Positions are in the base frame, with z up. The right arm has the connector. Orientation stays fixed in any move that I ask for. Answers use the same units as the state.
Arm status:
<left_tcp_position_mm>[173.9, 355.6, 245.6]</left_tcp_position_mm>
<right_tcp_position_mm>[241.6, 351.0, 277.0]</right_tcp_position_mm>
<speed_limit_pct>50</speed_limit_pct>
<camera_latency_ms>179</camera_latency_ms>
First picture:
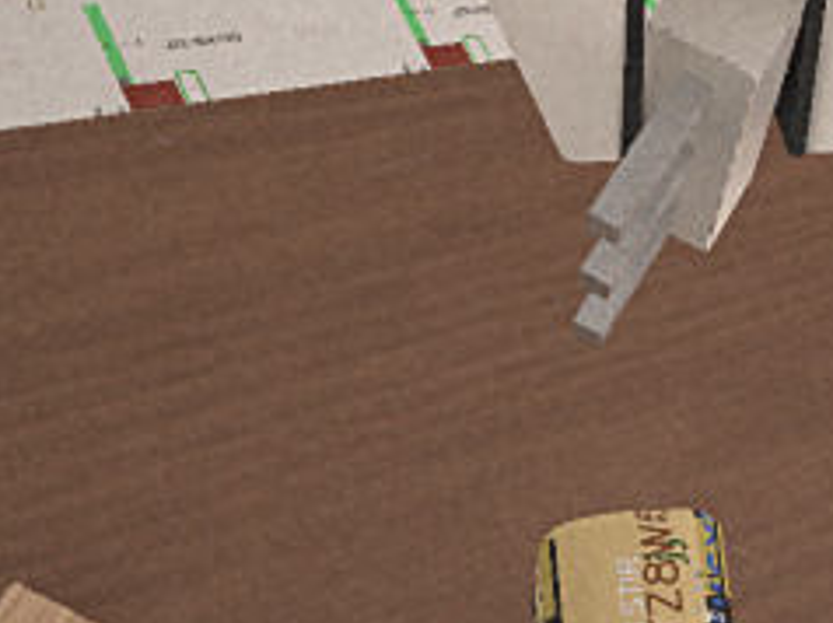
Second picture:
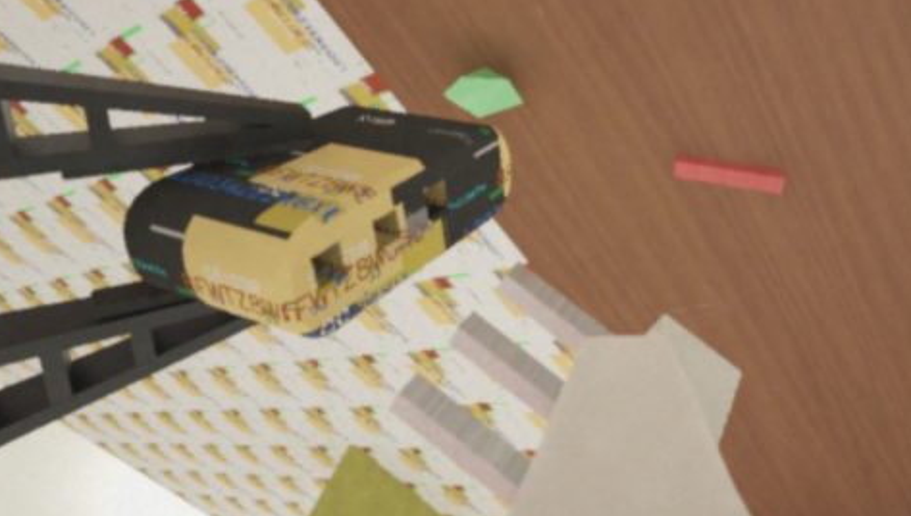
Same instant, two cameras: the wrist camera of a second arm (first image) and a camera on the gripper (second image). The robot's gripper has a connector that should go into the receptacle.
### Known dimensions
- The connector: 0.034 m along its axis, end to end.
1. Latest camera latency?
179 ms
